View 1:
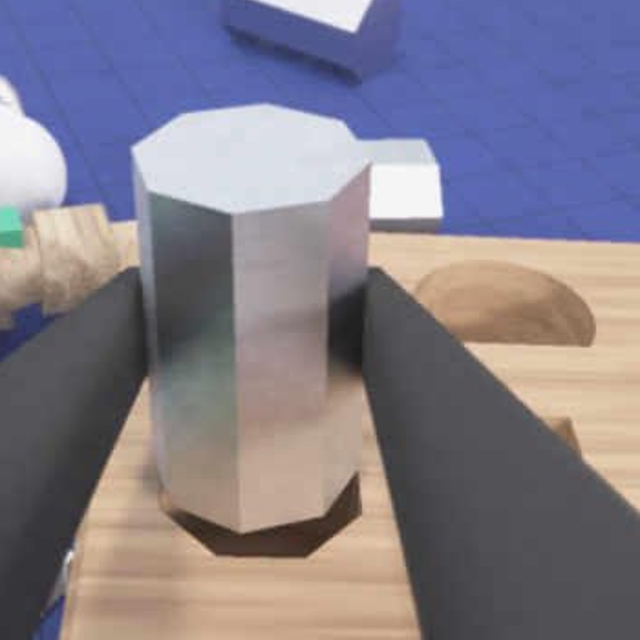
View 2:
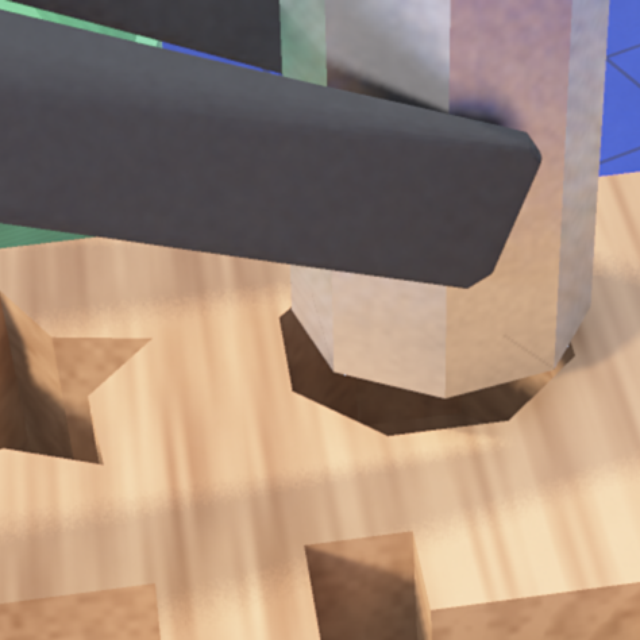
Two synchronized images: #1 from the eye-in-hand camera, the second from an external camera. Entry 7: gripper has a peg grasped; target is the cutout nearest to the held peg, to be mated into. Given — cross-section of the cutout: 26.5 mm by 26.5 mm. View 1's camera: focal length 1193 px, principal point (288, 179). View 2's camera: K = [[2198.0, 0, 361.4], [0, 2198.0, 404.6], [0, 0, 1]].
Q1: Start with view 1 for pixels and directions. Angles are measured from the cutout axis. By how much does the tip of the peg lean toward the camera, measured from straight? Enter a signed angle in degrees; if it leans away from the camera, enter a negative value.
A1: 2°
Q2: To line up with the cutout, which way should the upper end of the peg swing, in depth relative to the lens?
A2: Toward the lens
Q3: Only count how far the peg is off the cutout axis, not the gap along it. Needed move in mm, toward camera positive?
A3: 1.7 mm
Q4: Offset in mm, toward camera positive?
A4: -1.7 mm
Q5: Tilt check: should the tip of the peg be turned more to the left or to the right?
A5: left
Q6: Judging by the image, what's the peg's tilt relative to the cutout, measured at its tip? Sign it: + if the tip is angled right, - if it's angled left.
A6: 4°
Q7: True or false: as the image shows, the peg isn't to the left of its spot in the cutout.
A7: False
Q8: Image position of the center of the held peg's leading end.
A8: (255, 456)
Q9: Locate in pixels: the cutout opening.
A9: (260, 480)
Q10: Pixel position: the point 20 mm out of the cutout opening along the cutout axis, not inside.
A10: (269, 362)
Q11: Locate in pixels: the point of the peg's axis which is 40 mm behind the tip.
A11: (251, 193)
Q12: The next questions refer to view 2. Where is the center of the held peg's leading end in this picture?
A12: (441, 308)
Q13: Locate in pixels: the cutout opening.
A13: (424, 336)
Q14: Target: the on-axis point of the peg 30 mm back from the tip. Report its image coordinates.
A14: (444, 19)
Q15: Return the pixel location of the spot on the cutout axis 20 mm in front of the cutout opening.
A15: (418, 161)
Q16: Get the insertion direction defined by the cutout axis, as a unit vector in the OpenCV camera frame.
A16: [0.05, 0.75, 0.66]
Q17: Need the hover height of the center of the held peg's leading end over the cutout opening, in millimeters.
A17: 2.5 mm
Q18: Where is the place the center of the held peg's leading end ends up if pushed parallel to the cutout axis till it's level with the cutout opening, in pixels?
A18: (441, 328)
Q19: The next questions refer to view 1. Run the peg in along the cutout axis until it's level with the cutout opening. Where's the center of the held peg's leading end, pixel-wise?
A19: (254, 470)
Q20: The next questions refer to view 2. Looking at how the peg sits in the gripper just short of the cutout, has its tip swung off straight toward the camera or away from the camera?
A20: Its tip has swung 4° toward the camera.
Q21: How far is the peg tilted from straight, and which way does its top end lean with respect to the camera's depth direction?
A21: 4 degrees, top end away from the camera
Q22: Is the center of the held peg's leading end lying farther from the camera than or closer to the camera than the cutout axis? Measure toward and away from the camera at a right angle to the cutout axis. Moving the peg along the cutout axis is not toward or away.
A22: farther
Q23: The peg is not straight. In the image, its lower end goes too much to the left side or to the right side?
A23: left
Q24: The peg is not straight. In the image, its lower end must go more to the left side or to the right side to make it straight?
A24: right
